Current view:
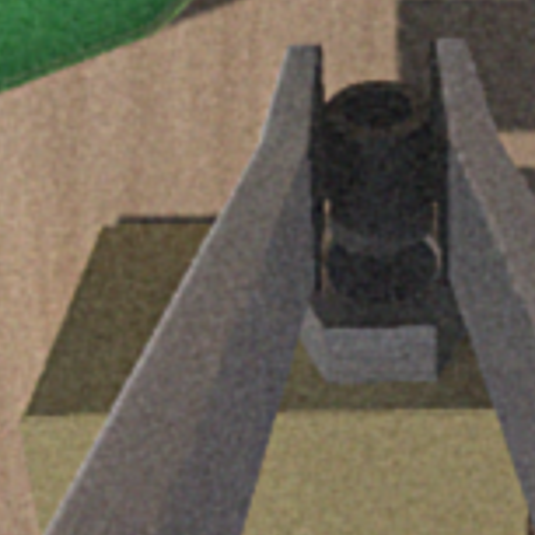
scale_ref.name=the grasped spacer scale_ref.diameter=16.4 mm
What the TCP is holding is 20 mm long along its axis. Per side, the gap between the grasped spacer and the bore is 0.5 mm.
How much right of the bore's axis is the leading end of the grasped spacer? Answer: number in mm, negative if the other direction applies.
0
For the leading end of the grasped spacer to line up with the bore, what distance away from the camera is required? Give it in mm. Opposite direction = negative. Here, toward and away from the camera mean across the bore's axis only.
0
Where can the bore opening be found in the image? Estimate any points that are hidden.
x=381, y=259
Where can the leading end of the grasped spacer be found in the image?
x=380, y=218
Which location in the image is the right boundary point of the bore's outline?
x=437, y=257
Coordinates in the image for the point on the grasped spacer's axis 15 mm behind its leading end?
x=378, y=135
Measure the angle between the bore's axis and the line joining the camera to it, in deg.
49°
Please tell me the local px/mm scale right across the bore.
6.4
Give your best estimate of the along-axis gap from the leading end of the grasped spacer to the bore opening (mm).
7 mm
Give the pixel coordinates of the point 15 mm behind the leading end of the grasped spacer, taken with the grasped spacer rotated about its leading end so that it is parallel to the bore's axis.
x=378, y=135
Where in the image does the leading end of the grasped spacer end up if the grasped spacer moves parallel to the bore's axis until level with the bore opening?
x=381, y=257
